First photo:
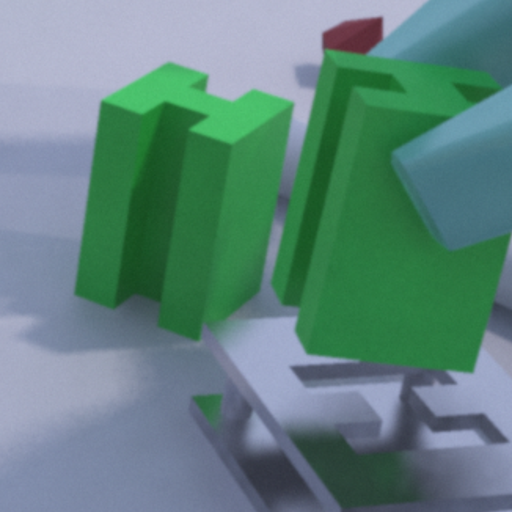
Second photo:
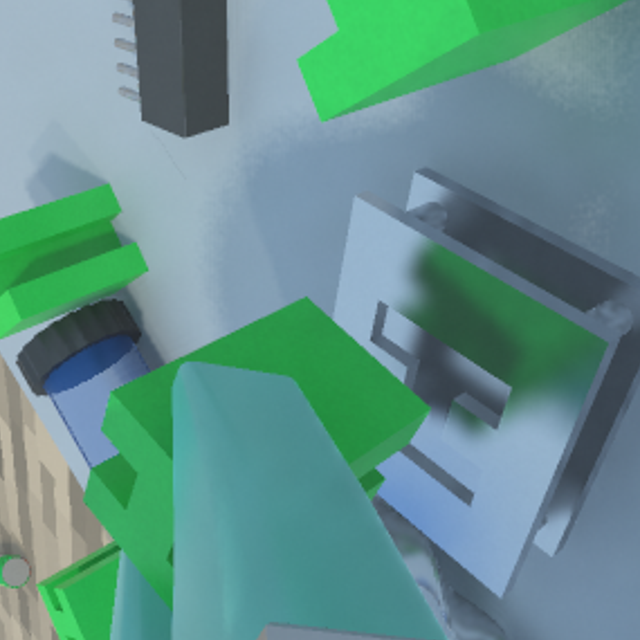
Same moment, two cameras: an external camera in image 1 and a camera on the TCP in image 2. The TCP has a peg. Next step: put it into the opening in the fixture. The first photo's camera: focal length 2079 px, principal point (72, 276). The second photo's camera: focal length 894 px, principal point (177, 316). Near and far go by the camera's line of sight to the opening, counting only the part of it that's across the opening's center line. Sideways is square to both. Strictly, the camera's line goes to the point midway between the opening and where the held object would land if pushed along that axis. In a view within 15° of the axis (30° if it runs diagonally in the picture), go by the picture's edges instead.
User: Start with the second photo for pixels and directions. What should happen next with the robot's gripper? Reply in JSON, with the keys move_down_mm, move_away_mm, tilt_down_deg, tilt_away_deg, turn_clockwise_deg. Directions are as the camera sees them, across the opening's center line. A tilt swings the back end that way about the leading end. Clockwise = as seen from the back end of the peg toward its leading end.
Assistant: {"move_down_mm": 6.3, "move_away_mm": -2.4, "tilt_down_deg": -2, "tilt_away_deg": 5, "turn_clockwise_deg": -12}
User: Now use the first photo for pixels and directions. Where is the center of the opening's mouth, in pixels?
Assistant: (397, 403)
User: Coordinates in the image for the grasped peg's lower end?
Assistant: (368, 327)
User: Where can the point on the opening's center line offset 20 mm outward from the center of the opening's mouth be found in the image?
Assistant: (424, 283)
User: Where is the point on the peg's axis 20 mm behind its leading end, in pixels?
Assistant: (401, 198)
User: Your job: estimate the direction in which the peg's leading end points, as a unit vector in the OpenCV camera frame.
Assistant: [-0.18, 0.91, 0.38]
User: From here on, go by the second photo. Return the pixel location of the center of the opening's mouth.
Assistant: (424, 403)
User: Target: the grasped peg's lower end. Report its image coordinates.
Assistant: (337, 404)
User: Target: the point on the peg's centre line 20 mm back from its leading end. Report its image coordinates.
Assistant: (243, 461)
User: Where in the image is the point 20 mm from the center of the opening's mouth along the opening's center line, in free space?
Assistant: (330, 458)
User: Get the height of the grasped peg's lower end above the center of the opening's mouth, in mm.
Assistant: 12 mm
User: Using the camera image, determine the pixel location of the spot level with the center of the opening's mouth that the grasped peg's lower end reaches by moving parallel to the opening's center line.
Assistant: (393, 373)
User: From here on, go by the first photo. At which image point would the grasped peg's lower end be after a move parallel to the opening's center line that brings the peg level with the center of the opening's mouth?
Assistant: (353, 401)
